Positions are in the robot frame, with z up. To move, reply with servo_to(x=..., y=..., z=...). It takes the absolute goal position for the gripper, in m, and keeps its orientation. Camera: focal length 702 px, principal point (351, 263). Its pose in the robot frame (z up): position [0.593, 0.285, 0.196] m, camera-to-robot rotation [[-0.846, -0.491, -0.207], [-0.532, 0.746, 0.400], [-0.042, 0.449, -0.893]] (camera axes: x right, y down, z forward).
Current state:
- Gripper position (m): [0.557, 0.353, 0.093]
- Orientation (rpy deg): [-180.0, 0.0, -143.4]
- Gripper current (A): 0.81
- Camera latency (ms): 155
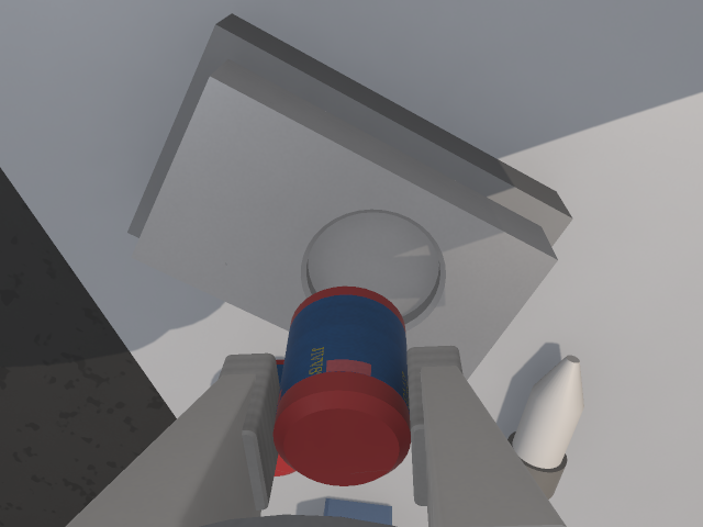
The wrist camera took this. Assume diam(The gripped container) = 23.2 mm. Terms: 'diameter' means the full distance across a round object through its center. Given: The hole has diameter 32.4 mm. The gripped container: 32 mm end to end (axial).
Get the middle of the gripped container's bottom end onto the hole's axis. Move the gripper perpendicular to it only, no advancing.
servo_to(x=0.551, y=0.353, z=0.093)
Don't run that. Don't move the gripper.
servo_to(x=0.557, y=0.353, z=0.093)
